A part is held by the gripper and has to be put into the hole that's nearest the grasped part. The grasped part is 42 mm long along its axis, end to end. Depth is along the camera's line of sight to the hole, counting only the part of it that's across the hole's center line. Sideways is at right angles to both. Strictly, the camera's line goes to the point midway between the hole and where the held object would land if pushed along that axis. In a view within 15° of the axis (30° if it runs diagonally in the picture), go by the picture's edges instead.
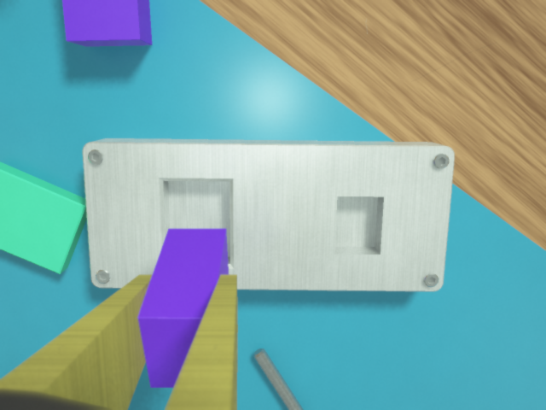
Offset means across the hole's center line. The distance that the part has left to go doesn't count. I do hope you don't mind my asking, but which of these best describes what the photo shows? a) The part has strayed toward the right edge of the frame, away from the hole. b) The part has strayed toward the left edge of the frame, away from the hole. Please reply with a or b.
a

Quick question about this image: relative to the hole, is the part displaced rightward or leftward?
It's displaced rightward.

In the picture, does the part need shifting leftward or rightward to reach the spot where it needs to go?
It needs shifting leftward.

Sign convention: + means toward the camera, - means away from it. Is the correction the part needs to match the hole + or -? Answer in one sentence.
The correction is +.

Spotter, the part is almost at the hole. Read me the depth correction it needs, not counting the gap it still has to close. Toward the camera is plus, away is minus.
+3.5 mm

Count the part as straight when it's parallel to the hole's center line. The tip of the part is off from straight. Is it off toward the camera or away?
toward

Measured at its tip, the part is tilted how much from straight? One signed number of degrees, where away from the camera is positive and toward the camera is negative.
-16.7°

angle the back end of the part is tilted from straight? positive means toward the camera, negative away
-16.7°
